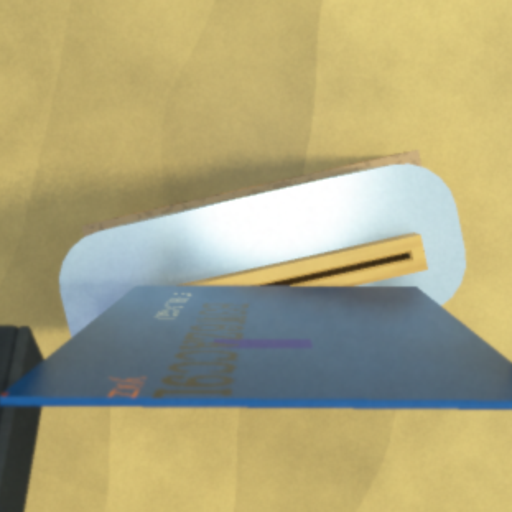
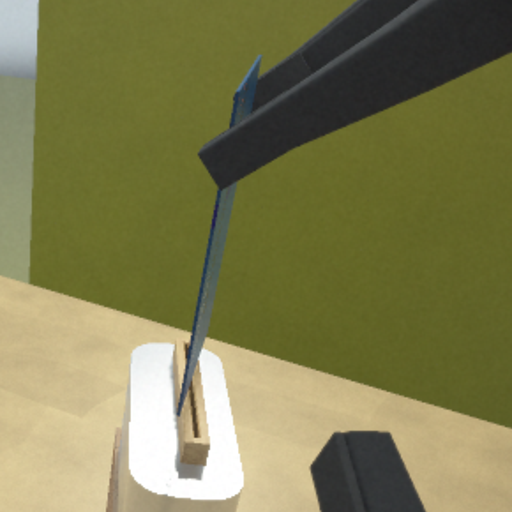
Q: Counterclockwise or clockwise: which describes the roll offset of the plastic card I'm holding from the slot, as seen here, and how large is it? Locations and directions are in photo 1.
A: Clockwise, 12.8°.
